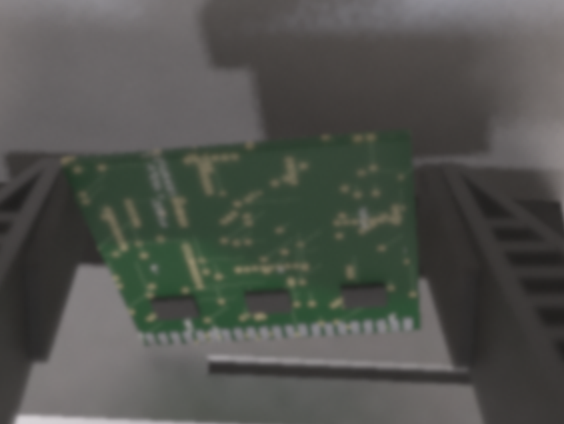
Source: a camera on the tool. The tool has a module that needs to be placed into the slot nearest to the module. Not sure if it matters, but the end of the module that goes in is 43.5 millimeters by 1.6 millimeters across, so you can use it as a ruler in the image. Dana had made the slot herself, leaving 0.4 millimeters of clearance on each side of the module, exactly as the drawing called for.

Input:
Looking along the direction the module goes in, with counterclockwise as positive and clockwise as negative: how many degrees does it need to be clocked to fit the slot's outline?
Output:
-1.7°

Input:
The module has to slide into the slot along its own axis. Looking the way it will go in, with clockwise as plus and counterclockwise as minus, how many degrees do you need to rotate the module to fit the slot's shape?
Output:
+1.7°

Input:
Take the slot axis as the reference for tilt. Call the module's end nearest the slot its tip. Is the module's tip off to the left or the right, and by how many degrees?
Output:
The right, 8.1°

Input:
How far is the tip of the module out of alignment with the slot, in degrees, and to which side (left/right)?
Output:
8.1 degrees, right

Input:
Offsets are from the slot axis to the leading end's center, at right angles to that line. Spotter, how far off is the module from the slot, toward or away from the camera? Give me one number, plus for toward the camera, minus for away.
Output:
-1.6 mm

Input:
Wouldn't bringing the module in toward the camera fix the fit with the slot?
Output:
Yes

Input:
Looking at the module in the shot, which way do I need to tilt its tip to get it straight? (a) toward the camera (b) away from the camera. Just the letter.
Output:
a

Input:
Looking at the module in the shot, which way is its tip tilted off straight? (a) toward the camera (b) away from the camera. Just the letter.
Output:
b

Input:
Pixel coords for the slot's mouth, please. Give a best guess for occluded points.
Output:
(348, 371)

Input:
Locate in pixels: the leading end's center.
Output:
(280, 334)

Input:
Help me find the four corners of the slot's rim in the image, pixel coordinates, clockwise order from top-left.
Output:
(208, 358), (488, 369), (490, 384), (207, 372)

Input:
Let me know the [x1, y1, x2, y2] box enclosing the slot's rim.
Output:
[207, 358, 490, 384]

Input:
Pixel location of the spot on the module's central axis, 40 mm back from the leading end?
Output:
(242, 188)

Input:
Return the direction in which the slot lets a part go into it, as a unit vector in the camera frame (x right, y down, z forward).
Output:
[0.01, 0.72, 0.69]

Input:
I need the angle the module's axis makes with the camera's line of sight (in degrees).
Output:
27.8°

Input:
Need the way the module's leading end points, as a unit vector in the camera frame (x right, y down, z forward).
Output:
[0.16, 0.68, 0.71]

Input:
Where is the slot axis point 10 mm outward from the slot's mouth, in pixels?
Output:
(352, 338)

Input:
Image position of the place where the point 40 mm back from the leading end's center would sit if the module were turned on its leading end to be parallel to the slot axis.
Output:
(288, 175)

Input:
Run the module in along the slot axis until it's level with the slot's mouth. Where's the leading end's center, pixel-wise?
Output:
(279, 352)
